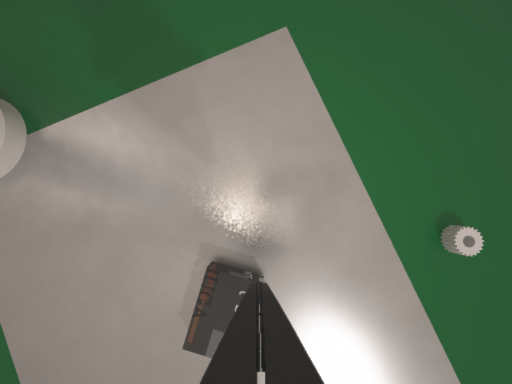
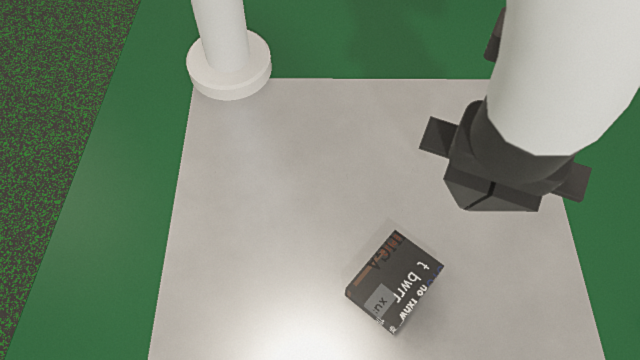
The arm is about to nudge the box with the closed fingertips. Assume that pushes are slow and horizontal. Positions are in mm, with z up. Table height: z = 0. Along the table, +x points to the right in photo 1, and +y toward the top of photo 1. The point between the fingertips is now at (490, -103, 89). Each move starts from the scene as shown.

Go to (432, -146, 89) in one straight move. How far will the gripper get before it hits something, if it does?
All the way

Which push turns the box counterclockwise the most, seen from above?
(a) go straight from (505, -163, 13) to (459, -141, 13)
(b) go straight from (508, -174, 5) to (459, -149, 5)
(a)

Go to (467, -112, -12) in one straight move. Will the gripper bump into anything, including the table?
Yes.

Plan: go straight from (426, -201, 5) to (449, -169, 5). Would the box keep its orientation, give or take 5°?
Yes.

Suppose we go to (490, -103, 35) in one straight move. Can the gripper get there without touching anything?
Yes

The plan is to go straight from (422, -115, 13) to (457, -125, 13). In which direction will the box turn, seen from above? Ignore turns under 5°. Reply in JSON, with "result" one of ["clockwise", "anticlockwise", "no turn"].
{"result": "clockwise"}

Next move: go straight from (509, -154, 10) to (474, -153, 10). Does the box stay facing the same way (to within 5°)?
Yes

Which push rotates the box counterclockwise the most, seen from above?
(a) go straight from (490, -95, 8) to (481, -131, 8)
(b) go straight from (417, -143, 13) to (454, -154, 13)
(b)
